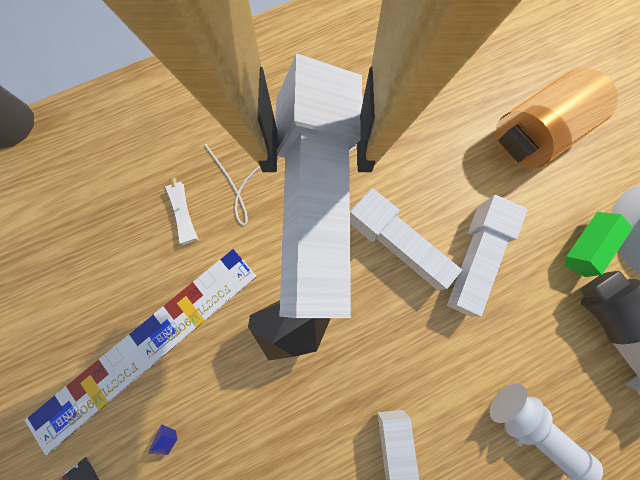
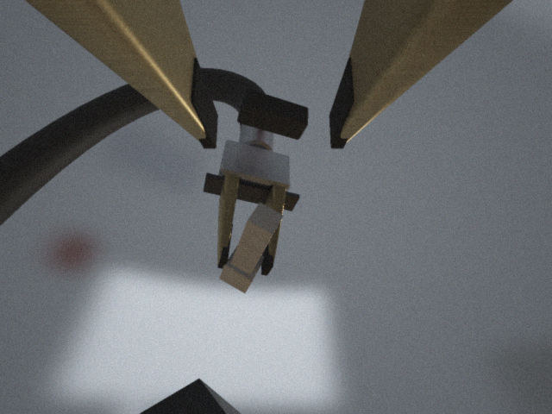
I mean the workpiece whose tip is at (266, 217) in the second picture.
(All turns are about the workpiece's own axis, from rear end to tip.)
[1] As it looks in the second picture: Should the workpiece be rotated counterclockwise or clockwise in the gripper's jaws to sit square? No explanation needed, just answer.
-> counterclockwise

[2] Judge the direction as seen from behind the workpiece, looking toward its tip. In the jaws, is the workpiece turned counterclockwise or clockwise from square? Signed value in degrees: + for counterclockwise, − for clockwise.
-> 23

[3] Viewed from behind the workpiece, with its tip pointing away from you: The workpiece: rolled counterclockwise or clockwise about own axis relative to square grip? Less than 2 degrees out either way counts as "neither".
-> counterclockwise
